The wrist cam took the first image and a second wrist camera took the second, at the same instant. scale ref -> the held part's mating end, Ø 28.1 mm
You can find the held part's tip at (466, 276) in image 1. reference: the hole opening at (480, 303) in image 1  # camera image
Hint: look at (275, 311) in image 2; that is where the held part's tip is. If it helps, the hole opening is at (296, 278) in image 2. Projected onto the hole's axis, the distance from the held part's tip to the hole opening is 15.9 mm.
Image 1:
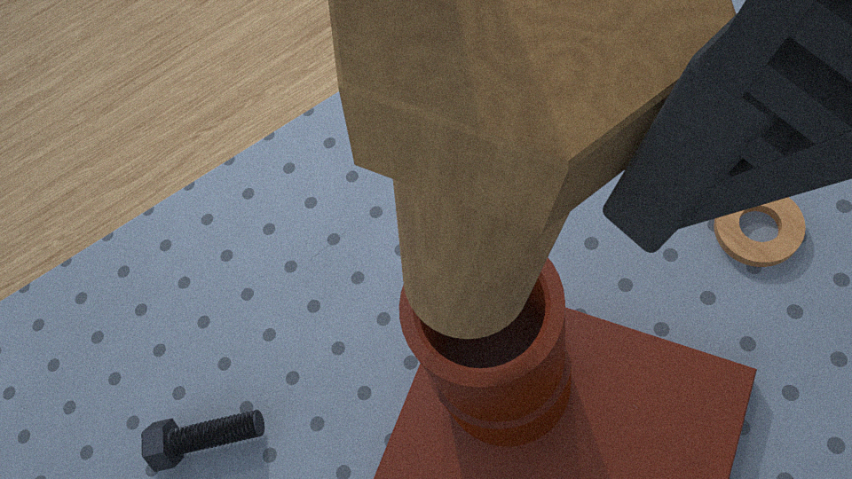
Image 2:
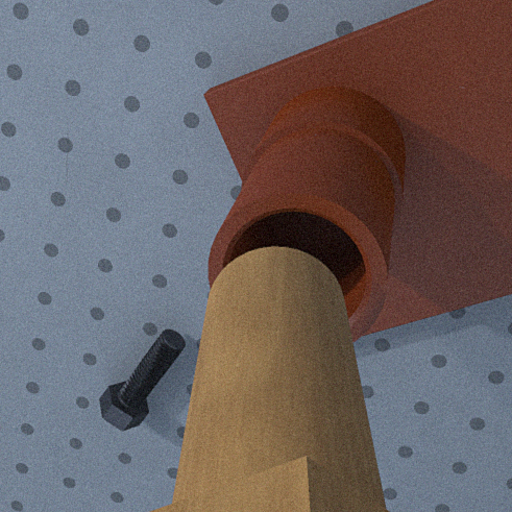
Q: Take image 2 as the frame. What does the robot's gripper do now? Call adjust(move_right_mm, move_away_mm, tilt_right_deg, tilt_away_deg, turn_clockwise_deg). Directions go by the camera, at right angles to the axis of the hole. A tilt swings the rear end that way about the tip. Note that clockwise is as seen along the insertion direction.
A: adjust(1.9, -0.5, -8, 7, 0)
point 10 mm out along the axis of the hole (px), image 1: (476, 290)
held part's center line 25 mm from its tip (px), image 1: (473, 237)
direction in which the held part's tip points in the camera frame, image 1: [0.00, 0.34, 0.94]
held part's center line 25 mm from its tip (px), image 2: (276, 369)
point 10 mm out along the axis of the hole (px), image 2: (289, 299)
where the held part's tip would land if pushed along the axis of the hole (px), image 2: (287, 277)
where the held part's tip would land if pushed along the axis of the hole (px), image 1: (474, 298)

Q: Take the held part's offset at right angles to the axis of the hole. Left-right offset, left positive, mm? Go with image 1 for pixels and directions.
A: 0.9 mm

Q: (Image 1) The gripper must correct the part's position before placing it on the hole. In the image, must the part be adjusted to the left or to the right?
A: To the right
